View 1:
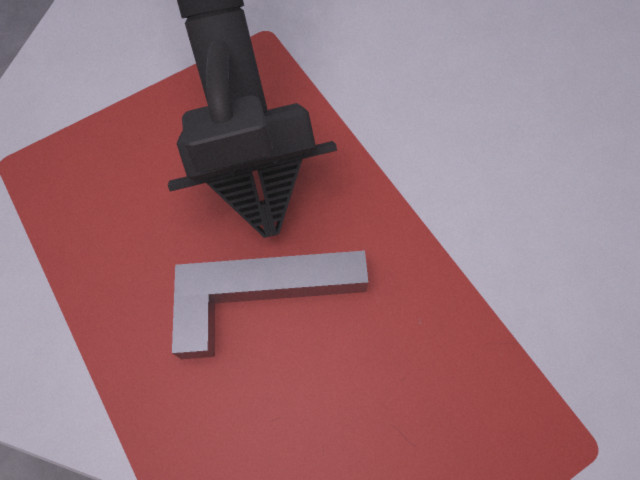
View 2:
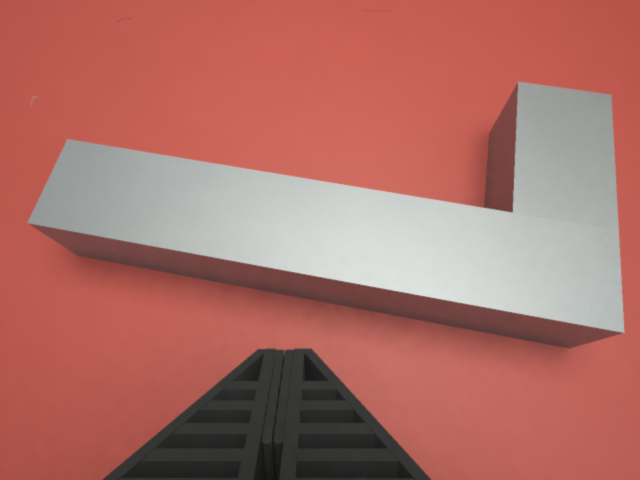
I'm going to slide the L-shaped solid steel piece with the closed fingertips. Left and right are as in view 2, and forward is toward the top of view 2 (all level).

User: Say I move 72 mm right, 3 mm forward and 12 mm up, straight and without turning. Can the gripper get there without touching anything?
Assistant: Yes

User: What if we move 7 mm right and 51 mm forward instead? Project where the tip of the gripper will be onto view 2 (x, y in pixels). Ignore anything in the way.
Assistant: (314, 186)

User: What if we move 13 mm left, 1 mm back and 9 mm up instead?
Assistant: (222, 373)
